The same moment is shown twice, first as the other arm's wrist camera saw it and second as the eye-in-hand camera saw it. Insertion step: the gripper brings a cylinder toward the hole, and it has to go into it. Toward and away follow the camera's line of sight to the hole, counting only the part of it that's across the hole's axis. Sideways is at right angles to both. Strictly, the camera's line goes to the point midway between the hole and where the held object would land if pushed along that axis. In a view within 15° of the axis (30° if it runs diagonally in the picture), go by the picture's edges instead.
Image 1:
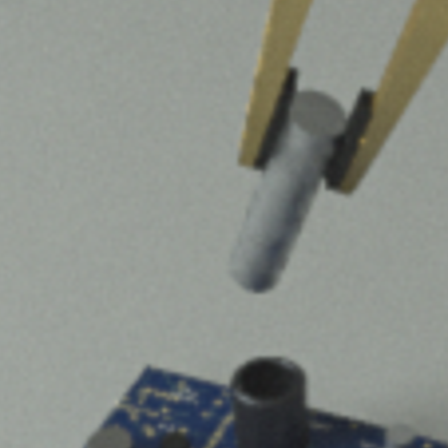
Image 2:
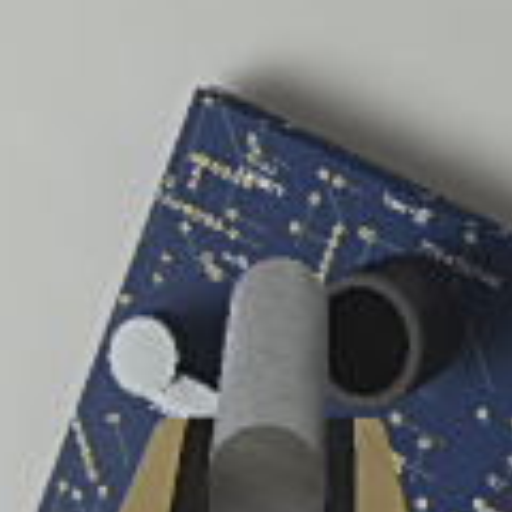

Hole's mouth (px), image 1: (268, 378)

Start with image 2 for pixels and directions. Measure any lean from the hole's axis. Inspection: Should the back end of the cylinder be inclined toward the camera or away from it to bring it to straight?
The back end should be inclined 12° away from the camera.

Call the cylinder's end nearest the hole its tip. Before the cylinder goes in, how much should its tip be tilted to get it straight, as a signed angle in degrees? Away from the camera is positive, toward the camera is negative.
-12°
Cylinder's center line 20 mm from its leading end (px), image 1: (290, 180)

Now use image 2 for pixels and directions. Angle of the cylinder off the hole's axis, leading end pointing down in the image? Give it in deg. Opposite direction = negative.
-20

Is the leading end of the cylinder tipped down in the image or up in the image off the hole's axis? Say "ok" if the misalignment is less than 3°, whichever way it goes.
Up
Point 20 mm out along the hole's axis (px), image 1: (262, 276)

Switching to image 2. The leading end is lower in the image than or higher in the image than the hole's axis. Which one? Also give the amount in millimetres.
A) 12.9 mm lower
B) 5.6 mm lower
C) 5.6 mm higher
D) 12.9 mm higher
C
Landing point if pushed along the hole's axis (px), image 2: (343, 280)
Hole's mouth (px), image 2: (360, 341)
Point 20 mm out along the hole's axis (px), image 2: (286, 378)
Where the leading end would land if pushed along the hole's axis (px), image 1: (259, 358)
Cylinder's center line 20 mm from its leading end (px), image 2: (272, 405)
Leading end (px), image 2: (280, 306)
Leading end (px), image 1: (254, 270)

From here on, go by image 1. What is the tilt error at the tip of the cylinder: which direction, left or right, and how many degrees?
Left, 18°
